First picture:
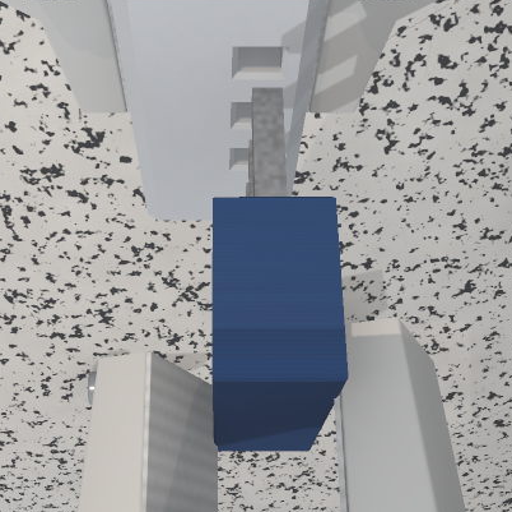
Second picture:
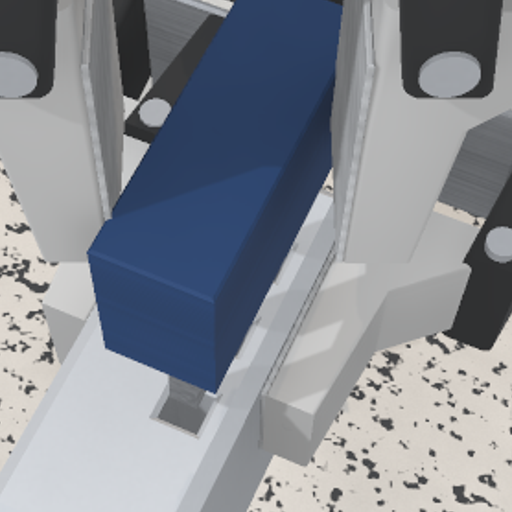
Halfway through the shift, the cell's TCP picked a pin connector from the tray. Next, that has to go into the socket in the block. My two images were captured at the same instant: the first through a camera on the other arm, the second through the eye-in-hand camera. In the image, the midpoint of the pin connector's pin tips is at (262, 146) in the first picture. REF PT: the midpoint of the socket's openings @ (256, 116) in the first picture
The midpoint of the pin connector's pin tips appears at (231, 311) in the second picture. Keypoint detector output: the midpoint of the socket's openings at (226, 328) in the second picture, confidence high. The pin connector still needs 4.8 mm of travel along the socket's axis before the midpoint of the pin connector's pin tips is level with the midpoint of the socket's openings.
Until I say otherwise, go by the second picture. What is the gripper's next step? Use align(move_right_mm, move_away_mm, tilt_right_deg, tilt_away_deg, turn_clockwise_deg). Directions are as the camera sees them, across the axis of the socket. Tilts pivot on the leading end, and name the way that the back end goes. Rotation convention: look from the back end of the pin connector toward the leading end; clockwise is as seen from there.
align(-0.6, 0.3, 0, 0, 0)
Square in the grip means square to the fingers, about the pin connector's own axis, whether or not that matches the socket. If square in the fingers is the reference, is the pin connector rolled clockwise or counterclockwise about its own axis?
Clockwise
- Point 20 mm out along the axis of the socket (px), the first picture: (259, 251)
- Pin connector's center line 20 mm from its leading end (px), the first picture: (265, 287)
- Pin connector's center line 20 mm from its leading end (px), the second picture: (232, 221)
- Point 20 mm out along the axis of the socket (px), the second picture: (226, 243)
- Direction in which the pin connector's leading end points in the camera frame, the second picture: [0.01, 0.41, 0.91]
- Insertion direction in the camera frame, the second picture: [0.02, 0.40, 0.91]
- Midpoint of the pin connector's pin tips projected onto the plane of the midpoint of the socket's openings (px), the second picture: (231, 330)
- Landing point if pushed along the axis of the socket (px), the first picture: (261, 116)
